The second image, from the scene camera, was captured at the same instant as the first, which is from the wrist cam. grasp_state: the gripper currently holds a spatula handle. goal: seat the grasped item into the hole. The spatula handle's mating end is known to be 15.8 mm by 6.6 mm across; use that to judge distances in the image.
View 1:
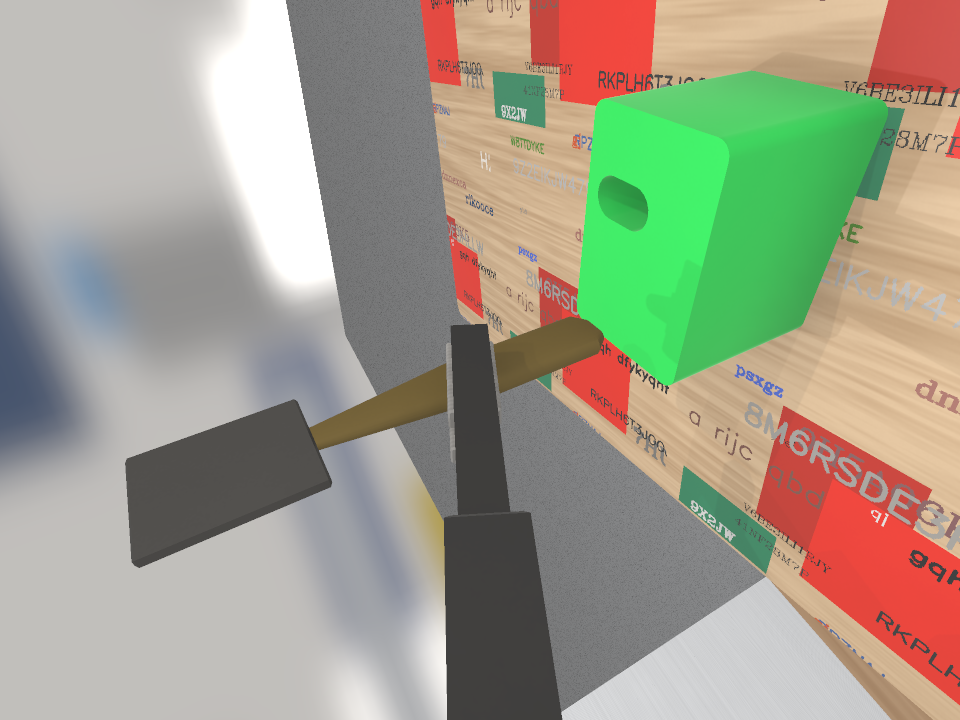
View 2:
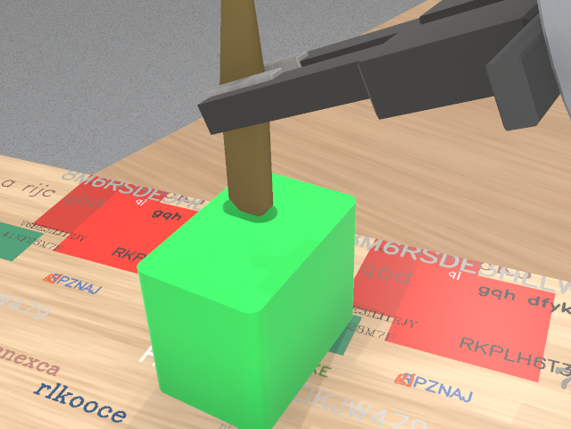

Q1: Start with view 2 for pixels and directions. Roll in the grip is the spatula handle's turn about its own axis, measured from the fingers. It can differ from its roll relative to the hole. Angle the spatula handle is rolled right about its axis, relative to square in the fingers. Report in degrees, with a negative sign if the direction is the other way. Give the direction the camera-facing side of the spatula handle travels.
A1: +2
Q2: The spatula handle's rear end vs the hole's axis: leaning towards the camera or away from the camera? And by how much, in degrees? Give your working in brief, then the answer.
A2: If it were straight, the spatula handle would be seen about 56° from end-on
It's seen about 55° from end-on
Its rear end leans 56 - 55 = 1° towards the camera, so its leading end points away from the camera
Answer: 1° towards
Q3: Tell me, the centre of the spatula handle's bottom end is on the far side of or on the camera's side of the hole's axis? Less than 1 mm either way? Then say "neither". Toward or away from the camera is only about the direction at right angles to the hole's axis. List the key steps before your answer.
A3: View 2: leading end at (251, 210), hole at (249, 209)
View 1: leading end at (593, 330), hole at (621, 203)
Let g be the gap along the axis, d the offset away from view 2's camera, and s the offset to the right in view 2
s ≈ 0.5 mm
In view 2 it looks -0.4 mm out along the axis: 0.83 g + 0.56 d = -0.4
In view 1 it looks 32.9 mm across the axis (down is positive): -1.0 d - 0.08 s = 32.9
Solving: g = 21.7 mm, d = -32.9 mm
Answer: Camera's side
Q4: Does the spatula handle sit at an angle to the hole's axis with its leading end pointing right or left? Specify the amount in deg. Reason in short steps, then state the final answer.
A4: Leading end at (251, 210)
50 mm back along its center line: (242, 67)
If it were straight, that would be at (241, 66)
The difference has a component of 0.1 px right
At about 3.48 px/mm, that's 0.1 / 3.48 = 0.0 mm
Its rear end leans asin(0.0 / 50) = 0° that way
Answer: 0°
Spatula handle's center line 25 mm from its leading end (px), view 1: (520, 358)
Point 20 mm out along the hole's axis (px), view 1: (566, 218)
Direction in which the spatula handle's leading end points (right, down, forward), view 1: [0.87, -0.33, 0.36]
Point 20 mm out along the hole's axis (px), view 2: (246, 164)
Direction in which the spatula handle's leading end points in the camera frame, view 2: [0.03, 0.82, 0.58]
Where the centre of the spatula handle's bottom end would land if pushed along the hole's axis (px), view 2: (255, 263)
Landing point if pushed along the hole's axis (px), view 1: (651, 309)
